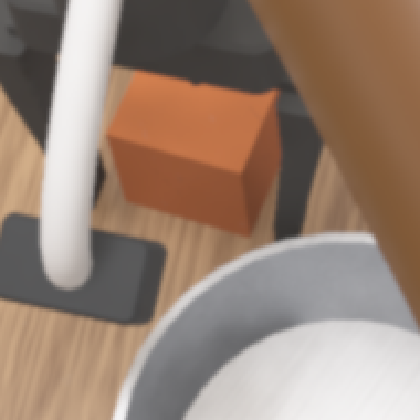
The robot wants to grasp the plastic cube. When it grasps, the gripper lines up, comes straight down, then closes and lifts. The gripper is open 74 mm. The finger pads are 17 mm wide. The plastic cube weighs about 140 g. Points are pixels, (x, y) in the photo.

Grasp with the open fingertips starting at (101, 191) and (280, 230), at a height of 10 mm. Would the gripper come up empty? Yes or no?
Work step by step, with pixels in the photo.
Way in: clear.
The fingers overlap it by 44 mm from their tips.
Width at the pads: 54 mm
Once gripped, the pads press on it head-on.
Weight: about 140 g
Center of mass: (205, 131), 26 mm horizontally from the middle of where it's gripped
The pads can hold that.
Answer: No
